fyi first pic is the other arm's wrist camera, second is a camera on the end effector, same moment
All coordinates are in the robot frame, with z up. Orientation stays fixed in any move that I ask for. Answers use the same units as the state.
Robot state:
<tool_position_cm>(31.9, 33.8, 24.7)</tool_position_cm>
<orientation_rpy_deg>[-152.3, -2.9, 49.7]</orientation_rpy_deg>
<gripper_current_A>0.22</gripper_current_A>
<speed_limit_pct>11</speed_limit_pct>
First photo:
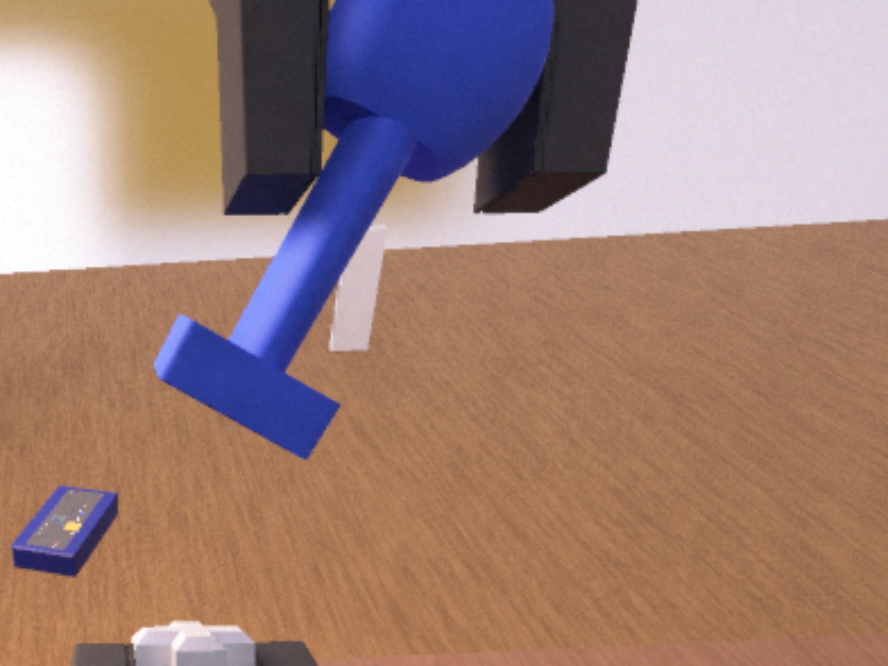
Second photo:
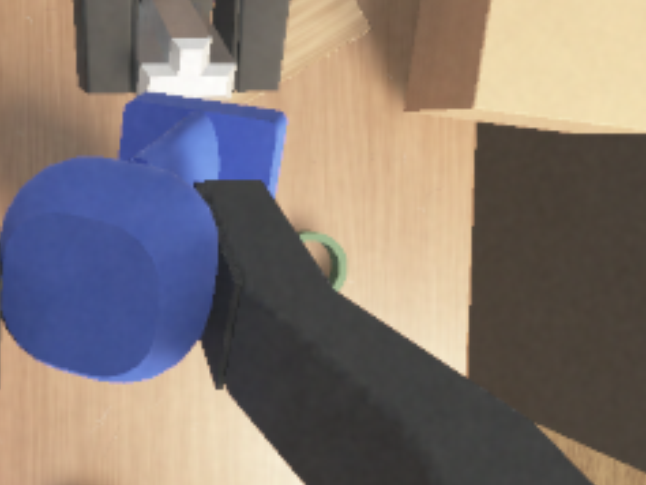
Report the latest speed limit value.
11%
